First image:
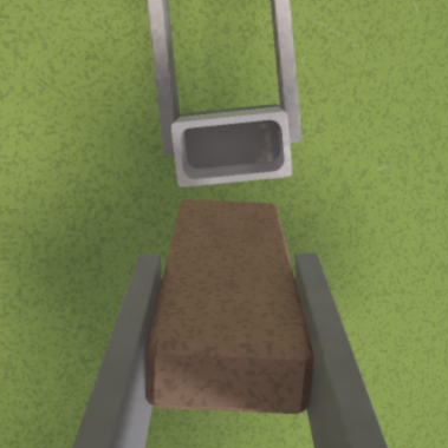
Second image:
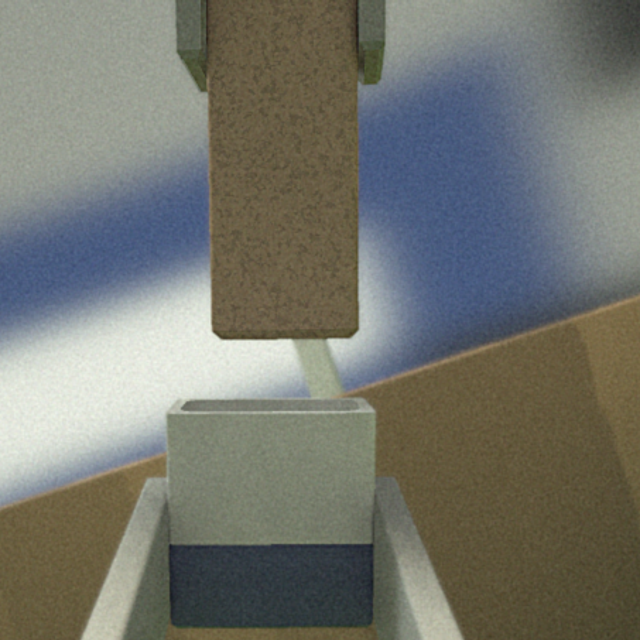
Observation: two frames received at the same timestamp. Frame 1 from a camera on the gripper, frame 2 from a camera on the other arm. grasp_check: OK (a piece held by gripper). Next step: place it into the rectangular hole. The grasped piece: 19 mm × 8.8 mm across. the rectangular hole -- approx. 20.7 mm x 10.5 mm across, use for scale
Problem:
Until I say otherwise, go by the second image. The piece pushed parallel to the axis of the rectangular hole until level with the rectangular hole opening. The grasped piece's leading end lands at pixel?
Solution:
x=286, y=391

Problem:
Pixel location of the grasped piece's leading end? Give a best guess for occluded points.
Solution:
x=286, y=339

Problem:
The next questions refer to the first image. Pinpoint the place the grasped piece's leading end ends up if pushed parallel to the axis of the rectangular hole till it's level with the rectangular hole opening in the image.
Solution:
x=227, y=213

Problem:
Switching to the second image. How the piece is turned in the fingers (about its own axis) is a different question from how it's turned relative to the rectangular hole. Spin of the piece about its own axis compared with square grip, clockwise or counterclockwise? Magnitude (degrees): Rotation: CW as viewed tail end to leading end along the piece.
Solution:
3 degrees clockwise

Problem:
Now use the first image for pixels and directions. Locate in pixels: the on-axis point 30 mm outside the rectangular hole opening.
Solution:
x=231, y=174

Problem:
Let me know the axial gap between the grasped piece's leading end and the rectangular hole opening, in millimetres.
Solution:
7.0

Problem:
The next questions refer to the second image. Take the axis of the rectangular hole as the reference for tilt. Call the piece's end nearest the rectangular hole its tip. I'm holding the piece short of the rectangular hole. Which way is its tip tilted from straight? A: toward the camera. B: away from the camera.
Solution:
A

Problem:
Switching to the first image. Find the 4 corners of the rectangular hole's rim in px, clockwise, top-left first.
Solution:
x=178, y=129, x=281, y=118, x=285, y=170, x=184, y=180

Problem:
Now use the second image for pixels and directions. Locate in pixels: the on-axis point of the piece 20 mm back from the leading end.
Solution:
x=284, y=186

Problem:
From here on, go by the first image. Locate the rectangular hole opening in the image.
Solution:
x=231, y=149

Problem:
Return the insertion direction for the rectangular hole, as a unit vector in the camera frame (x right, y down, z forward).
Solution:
[0.03, -0.23, 0.97]

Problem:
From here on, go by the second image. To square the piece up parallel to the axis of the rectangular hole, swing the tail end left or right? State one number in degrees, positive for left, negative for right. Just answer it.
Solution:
0

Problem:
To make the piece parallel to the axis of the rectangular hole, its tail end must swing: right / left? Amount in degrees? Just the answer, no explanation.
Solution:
0 degrees

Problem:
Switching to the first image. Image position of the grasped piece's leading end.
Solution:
x=227, y=221

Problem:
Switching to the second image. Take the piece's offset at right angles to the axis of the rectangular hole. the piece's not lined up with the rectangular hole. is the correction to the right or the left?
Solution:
to the left

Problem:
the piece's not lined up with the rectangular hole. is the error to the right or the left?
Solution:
to the right

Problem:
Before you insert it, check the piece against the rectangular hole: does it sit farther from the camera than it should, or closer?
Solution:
Farther

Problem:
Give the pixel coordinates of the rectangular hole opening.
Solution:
x=270, y=405

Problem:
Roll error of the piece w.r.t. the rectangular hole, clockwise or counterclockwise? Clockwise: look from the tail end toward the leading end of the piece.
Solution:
Clockwise

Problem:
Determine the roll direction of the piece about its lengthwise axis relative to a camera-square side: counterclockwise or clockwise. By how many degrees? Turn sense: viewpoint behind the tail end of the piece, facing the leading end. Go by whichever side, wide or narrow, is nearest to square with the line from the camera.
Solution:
8 degrees clockwise

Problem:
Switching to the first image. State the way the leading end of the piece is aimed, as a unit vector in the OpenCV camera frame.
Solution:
[0.01, -0.30, 0.95]

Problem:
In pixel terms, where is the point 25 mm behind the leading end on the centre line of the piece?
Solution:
x=227, y=268

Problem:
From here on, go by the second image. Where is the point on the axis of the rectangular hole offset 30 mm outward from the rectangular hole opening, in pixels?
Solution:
x=269, y=141

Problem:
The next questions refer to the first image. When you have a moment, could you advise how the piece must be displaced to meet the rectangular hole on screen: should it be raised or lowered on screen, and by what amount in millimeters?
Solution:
Raised, 13.2 mm

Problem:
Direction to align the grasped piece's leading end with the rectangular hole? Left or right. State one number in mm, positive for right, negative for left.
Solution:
0.8

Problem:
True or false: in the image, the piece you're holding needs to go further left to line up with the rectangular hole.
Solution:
False
